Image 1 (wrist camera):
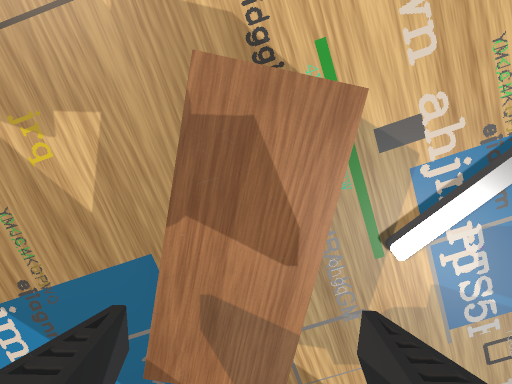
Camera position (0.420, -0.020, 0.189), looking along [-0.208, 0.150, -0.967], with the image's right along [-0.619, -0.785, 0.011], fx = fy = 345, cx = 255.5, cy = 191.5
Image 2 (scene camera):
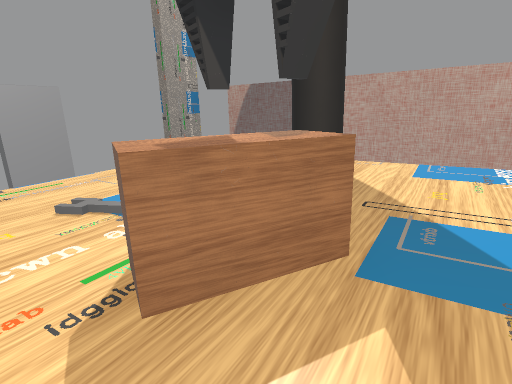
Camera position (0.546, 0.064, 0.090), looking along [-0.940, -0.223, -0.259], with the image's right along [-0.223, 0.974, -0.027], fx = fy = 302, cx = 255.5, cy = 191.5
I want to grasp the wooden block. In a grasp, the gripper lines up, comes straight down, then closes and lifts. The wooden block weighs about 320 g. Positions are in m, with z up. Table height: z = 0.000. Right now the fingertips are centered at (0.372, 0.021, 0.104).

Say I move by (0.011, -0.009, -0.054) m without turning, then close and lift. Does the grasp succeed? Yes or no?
Yes
